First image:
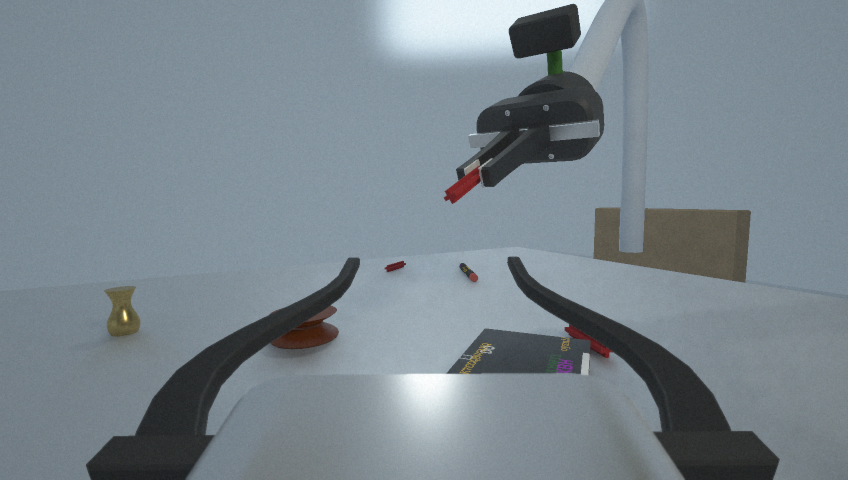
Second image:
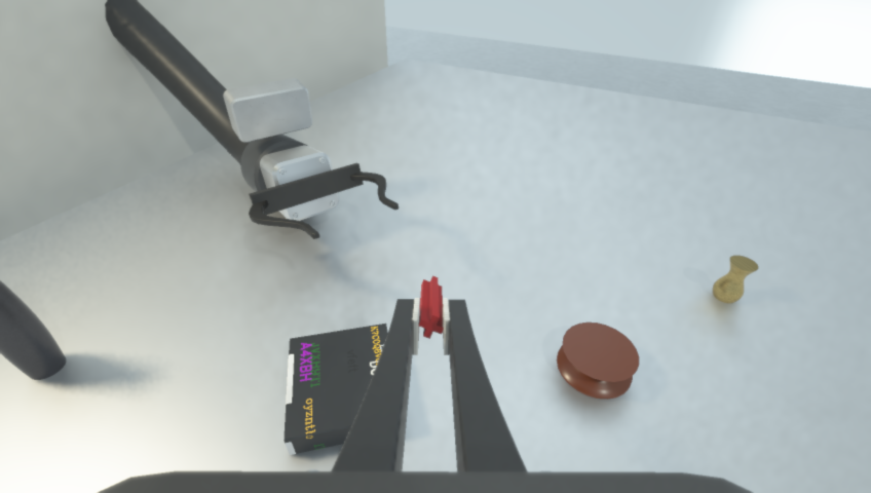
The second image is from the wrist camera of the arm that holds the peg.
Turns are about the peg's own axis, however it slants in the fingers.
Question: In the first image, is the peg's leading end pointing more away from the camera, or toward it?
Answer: toward

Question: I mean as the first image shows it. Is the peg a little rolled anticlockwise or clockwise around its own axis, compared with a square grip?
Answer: anticlockwise

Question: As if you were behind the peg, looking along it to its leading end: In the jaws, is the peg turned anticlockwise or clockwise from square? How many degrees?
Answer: clockwise, 21°

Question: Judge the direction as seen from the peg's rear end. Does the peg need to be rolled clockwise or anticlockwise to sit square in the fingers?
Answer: anticlockwise
